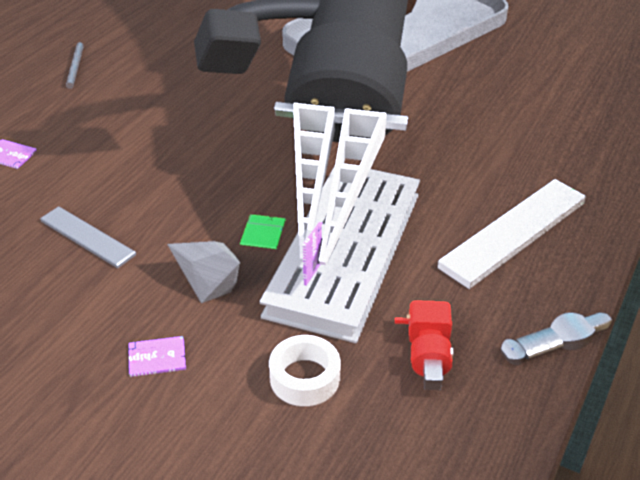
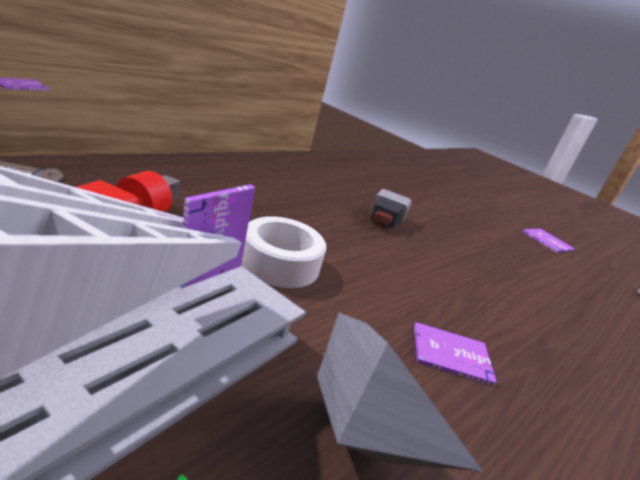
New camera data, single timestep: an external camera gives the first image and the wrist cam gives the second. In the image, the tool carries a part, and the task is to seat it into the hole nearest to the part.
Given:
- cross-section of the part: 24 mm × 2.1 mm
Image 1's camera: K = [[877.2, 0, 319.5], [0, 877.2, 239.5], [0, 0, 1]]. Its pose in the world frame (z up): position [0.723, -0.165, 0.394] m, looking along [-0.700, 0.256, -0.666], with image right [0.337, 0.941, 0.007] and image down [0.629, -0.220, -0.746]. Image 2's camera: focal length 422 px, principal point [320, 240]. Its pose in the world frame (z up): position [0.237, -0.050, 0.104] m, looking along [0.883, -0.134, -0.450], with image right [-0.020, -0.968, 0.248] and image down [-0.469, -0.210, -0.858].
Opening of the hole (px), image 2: [206, 298]
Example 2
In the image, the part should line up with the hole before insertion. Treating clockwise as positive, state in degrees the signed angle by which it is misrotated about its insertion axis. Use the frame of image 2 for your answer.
+4°
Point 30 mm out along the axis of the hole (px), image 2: [219, 222]
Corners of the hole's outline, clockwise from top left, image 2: [172, 308], [231, 283], [237, 288], [178, 314]
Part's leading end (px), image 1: [312, 274]
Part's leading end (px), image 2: [211, 275]
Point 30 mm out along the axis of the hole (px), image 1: [313, 249]
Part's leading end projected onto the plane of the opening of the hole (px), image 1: [312, 285]
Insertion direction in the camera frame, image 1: [-0.01, 0.75, 0.67]
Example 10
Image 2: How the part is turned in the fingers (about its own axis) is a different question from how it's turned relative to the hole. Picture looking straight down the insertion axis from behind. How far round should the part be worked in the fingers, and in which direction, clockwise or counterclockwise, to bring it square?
14° counterclockwise
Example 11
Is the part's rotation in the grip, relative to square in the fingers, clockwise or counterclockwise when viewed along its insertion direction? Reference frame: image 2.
Clockwise
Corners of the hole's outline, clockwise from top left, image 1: [317, 270], [322, 272], [308, 299], [303, 298]
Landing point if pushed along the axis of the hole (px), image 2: [207, 297]
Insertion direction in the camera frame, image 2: [-0.25, 0.86, 0.45]
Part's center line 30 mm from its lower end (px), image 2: [221, 198]
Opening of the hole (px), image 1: [313, 284]
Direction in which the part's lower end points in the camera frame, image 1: [0.00, 0.79, 0.61]
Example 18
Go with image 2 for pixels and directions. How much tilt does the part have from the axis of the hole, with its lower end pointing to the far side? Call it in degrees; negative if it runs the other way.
4
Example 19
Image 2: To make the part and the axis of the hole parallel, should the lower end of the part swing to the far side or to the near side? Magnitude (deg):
Near side, 4°
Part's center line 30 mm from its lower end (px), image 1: [312, 235]
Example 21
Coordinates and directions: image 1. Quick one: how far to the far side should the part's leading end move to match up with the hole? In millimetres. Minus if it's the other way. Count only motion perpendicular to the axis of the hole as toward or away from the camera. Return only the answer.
0
